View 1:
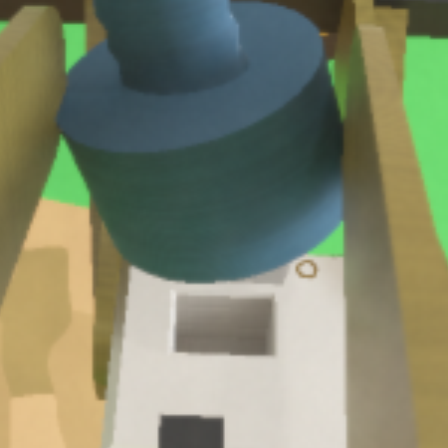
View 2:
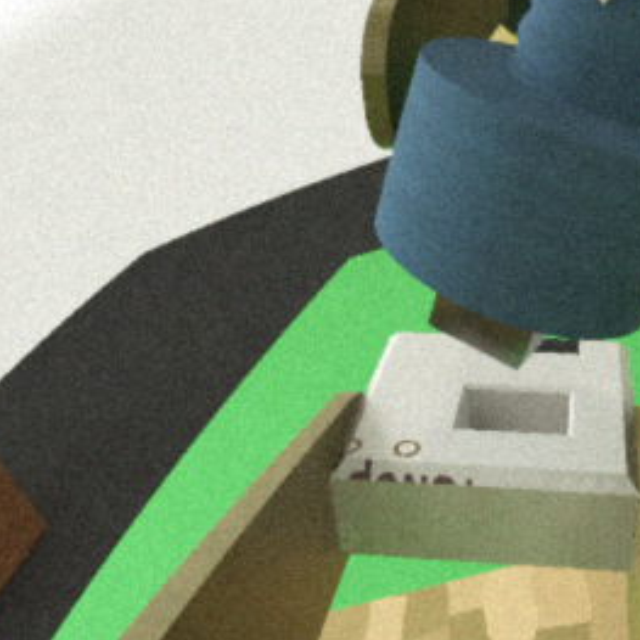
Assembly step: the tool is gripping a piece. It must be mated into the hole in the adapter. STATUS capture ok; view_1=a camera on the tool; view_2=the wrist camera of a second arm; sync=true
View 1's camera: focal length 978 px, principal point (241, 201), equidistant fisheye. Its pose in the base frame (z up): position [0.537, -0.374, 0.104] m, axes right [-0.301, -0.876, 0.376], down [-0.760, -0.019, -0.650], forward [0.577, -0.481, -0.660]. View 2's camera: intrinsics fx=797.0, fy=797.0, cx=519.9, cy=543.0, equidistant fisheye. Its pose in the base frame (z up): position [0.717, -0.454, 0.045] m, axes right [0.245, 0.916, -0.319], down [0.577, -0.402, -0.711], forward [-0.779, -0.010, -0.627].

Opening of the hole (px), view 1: (223, 322)
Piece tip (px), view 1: (251, 260)
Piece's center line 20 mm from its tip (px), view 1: (216, 160)
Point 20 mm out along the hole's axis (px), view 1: (226, 241)
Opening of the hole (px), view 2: (515, 407)
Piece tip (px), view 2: (486, 333)
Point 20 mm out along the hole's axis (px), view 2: (518, 283)
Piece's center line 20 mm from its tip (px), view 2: (533, 207)
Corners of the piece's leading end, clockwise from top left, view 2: (429, 325), (460, 299), (541, 341), (516, 370)
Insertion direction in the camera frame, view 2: [-0.02, 0.75, 0.67]
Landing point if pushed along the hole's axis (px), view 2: (487, 414)
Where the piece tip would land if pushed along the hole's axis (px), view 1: (247, 312)
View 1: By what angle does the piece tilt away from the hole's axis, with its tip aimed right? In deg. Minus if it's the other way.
18
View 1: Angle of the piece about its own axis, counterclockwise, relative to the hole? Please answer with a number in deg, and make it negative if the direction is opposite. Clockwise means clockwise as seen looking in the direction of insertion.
-18
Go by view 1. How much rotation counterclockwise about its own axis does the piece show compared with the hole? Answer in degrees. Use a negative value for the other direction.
-18
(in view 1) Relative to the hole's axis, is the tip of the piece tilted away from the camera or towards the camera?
Towards
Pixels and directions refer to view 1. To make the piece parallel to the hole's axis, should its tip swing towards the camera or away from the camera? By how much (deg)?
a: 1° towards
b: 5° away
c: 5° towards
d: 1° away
b
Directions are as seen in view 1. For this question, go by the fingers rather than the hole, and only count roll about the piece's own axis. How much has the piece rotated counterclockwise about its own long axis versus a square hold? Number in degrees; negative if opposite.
-15
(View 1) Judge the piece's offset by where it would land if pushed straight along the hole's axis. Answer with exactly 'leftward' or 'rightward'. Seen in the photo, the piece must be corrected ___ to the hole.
leftward
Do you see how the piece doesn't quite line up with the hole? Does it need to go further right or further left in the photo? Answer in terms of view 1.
It needs to go further left.
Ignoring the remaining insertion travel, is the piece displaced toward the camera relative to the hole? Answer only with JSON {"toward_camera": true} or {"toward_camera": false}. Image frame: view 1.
{"toward_camera": false}
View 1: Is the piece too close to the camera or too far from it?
Too far
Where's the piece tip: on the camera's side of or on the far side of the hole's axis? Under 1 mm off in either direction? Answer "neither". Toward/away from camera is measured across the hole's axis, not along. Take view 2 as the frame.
Camera's side
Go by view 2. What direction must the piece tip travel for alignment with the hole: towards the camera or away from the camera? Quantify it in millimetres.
1.9 mm away
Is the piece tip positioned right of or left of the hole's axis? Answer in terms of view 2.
Left
